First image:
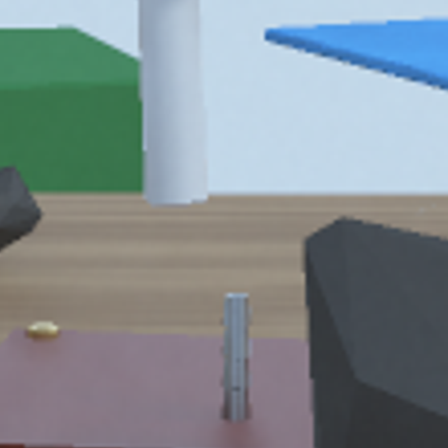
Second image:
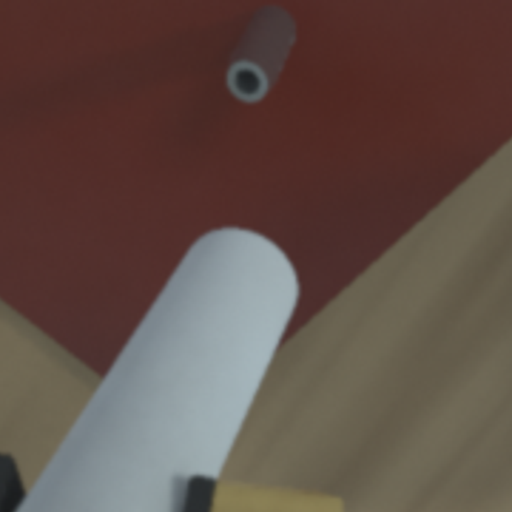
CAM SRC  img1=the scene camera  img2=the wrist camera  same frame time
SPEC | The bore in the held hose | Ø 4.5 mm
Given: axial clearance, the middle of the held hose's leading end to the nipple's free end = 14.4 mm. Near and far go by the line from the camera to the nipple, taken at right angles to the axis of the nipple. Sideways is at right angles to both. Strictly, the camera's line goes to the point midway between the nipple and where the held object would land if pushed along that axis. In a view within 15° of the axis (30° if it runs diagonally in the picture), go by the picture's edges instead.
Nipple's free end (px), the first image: (236, 295)
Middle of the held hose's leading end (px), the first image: (177, 202)
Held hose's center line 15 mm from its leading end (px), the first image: (172, 93)
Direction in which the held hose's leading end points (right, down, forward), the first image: [0.04, 1.00, -0.01]
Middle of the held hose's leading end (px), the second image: (241, 280)
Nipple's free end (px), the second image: (247, 81)
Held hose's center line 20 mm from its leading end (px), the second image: (174, 403)
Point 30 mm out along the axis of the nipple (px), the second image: (179, 216)
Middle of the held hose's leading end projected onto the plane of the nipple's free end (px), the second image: (265, 213)
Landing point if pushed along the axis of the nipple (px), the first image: (176, 305)

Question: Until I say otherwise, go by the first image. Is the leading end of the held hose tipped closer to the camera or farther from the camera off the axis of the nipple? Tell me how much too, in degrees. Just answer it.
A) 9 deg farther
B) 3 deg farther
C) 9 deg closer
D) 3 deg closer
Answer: D

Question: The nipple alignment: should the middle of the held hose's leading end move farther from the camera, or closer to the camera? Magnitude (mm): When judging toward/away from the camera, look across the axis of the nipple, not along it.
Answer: 7.3 mm farther

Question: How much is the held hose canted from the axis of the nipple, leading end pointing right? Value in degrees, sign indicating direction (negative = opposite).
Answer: 3

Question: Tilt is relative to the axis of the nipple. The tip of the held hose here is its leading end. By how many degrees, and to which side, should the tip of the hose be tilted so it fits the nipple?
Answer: 3° to the left

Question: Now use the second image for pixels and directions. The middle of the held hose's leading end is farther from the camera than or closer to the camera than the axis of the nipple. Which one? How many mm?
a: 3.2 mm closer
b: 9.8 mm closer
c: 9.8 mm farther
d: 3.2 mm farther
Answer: c

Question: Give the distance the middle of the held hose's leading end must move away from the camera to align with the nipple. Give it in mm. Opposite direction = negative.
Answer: -9.8
